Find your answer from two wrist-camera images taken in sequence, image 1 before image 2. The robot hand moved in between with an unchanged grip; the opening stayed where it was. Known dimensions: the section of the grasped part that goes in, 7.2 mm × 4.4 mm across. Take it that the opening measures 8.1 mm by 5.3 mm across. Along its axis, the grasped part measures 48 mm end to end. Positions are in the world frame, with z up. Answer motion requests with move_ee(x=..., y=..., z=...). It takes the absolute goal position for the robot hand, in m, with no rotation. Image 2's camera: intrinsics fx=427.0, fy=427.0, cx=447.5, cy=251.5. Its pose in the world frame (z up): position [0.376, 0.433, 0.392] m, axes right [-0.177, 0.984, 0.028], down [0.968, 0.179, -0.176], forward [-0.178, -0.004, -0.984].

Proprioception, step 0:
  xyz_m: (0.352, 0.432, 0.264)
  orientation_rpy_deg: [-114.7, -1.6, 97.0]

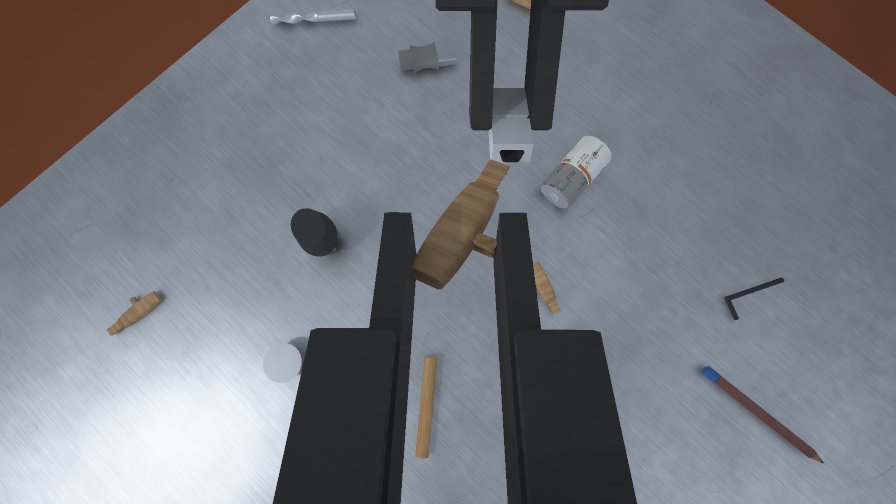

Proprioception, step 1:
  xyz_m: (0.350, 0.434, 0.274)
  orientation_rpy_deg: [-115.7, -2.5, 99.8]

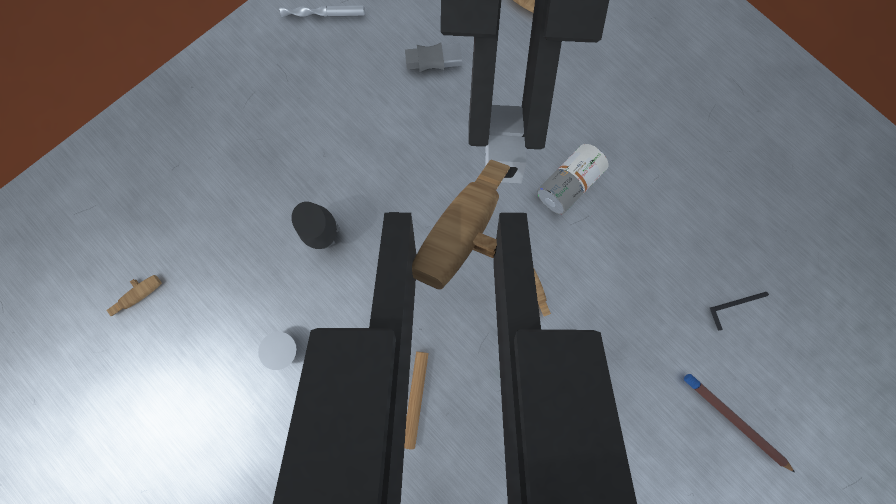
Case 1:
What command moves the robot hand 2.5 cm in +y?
move_ee(x=0.350, y=0.459, z=0.274)
